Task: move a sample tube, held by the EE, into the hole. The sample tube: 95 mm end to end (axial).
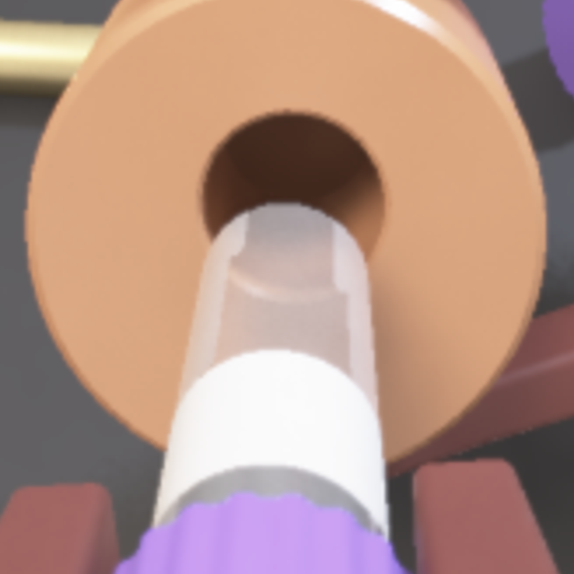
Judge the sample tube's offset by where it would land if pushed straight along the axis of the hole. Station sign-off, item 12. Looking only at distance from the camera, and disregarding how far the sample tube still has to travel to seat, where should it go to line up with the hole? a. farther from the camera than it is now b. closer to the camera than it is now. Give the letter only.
b

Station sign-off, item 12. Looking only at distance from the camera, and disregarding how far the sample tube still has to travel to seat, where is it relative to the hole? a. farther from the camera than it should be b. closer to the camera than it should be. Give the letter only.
a

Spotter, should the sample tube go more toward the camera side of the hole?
Yes
